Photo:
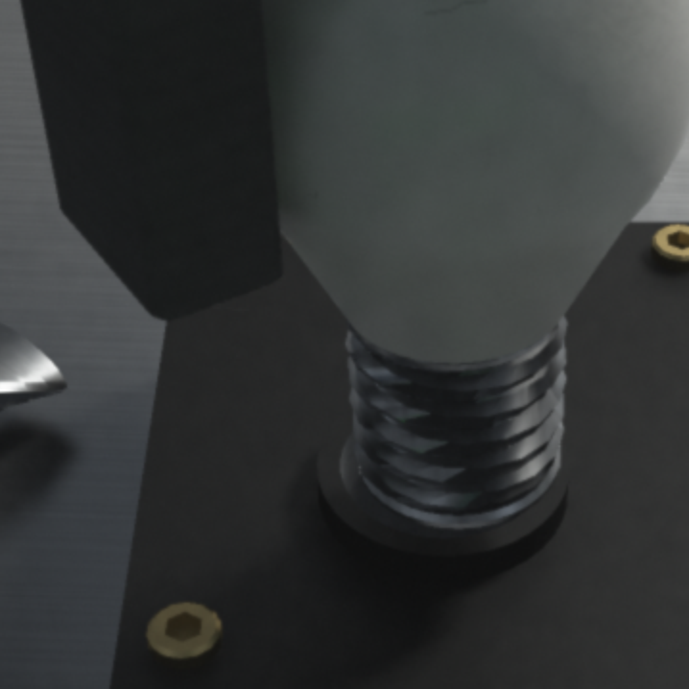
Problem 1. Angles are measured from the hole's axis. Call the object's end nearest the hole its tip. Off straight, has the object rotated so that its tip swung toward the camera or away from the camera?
Toward the camera
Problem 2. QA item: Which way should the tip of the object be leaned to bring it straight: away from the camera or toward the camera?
The tip should be leaned 3° away from the camera.
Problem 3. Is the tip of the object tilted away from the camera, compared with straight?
No
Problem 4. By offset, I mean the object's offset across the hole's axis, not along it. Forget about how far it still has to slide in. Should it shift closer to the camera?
No
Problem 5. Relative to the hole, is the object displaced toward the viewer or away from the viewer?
Toward the viewer
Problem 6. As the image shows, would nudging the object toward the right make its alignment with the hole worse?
Yes
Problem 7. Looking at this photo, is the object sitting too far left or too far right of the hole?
It's sitting too far right.
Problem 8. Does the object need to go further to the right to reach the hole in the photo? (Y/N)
N
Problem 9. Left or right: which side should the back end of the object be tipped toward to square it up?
Right
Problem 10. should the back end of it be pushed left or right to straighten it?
right
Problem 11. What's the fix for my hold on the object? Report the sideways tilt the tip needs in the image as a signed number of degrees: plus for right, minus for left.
-2°
